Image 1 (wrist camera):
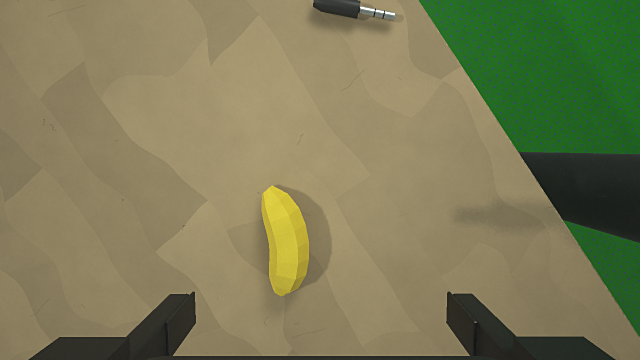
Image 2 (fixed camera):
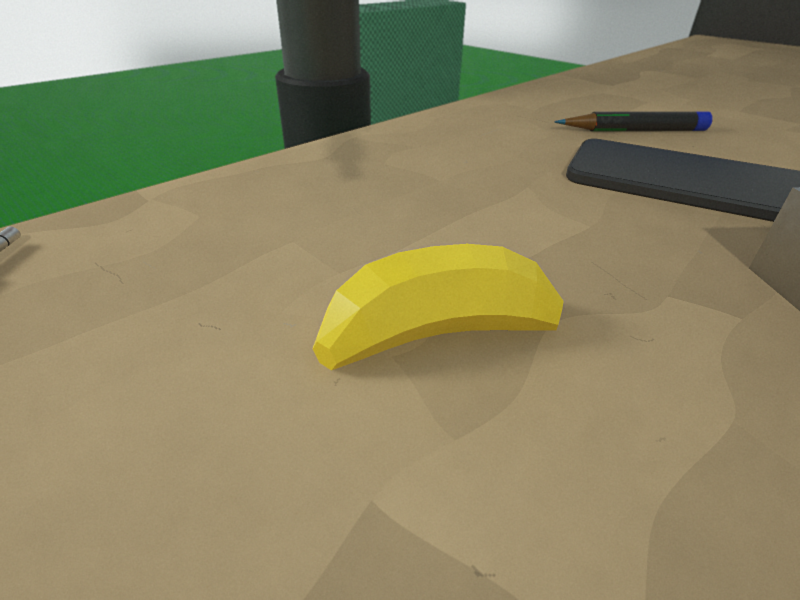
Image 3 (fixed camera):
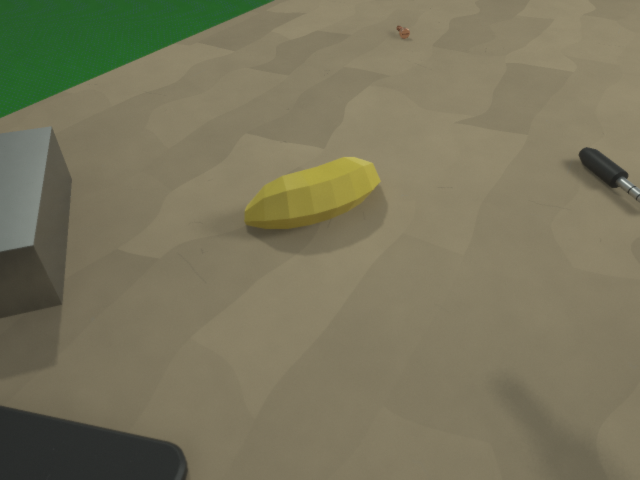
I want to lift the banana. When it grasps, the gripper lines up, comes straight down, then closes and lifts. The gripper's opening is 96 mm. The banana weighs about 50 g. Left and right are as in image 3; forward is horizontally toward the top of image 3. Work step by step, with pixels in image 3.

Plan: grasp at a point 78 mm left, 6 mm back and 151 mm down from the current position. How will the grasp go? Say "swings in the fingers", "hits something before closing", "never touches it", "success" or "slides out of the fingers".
Open fingertips: [215, 172] and [266, 264]
Their height above the table: 17 mm
Way in: clear.
Between the pads: nothing. They close 5 mm to the side of it.
Answer: never touches it
